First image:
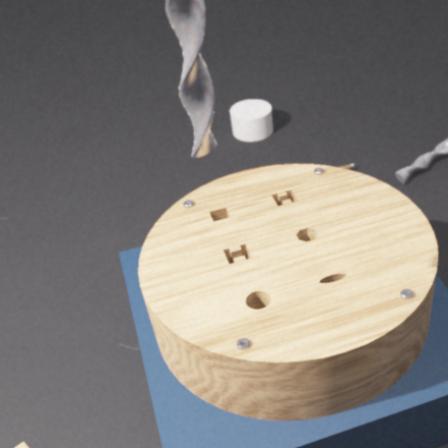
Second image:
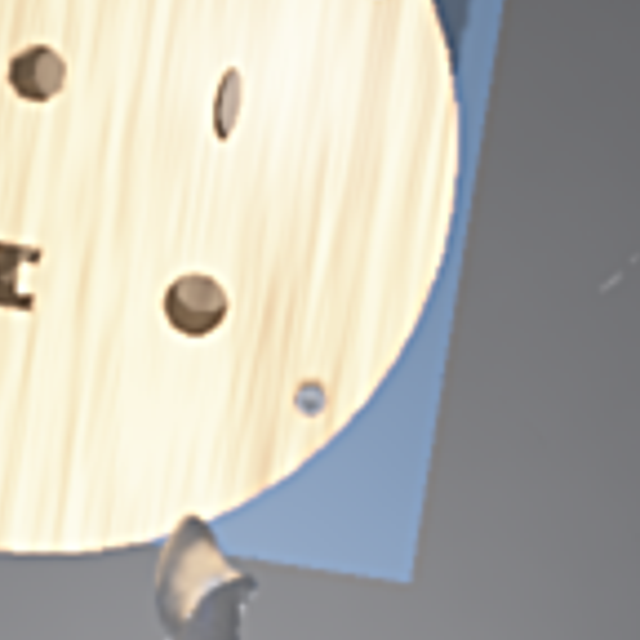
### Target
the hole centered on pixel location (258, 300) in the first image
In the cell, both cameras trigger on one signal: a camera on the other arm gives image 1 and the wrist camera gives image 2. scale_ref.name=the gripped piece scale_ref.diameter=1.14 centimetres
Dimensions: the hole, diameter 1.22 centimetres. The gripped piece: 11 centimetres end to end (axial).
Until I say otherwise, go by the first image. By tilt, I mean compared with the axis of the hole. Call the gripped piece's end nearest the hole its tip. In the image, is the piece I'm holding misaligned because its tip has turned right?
No

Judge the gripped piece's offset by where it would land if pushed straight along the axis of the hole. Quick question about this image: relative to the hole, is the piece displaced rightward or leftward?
It's displaced leftward.

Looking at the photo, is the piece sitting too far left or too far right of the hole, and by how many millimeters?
Too far left, 12.3 mm

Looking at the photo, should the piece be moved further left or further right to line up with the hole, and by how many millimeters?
Further right, 12.3 mm

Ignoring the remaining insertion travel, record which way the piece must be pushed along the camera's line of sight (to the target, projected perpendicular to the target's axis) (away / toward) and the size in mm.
Away, 11.6 mm

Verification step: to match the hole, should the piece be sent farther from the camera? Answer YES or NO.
YES

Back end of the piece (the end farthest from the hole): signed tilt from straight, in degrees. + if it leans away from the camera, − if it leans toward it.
-7°

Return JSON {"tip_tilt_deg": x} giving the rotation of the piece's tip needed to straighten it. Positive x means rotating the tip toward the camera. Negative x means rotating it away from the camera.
{"tip_tilt_deg": 7}
